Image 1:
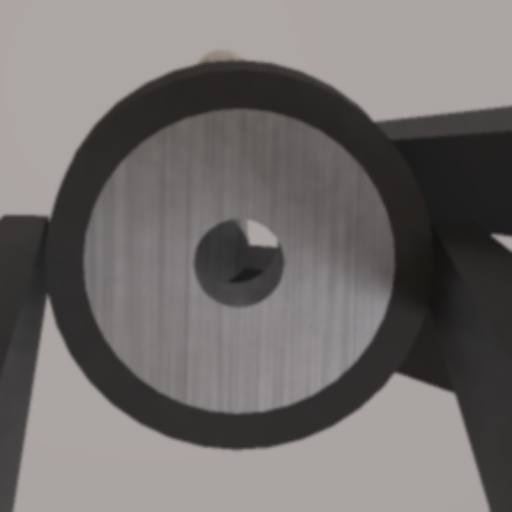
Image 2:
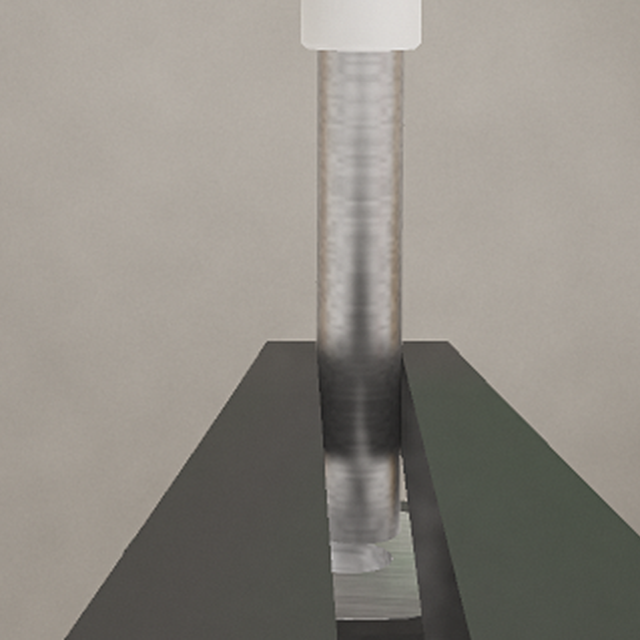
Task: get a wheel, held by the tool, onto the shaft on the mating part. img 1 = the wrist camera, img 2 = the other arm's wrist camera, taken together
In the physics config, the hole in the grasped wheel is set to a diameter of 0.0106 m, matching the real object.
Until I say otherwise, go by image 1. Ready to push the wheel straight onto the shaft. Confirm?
Not yet. Swing the wheel's tail end 2° to the left and 2° further from the camera, pivoting on its leading end. Move the wheel 2.6 mm to the left and 1.7 mm further from the camera. Then guide it straight on.
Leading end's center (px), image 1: [235, 241]
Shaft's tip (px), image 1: [213, 249]
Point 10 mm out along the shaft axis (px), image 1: [212, 273]
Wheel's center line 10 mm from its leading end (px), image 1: [238, 261]
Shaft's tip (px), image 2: [357, 529]
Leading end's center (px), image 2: [341, 555]
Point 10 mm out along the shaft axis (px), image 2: [357, 621]
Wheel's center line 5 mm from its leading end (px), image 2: [339, 602]
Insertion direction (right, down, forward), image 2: [0.00, -0.99, -0.12]
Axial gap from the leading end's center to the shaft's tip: 1.9 mm
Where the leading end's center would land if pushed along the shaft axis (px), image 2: [341, 538]
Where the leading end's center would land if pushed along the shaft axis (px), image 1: [235, 237]
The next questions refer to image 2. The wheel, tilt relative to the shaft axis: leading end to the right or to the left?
Right
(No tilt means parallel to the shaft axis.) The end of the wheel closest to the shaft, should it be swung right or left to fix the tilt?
It should be swung left.
